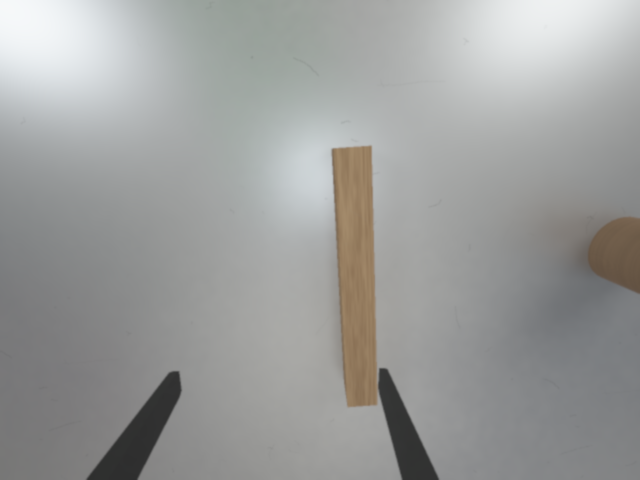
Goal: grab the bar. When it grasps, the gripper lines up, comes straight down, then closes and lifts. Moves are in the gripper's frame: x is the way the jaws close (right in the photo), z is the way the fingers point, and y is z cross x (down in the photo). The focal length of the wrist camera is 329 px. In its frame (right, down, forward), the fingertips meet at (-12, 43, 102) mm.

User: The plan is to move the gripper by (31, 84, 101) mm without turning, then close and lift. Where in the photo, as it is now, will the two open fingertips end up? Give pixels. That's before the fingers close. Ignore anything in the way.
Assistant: (298, 385) and (388, 384)

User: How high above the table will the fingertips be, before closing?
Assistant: 9 mm

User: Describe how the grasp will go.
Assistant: It's held firmly, and lifts cleanly.

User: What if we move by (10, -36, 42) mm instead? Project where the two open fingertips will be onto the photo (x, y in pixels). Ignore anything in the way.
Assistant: (237, 234) and (387, 233)

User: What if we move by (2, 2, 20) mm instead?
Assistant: (207, 347) and (372, 345)

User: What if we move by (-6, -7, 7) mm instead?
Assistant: (168, 347) and (358, 345)

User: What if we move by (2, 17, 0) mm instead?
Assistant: (193, 424) and (383, 421)
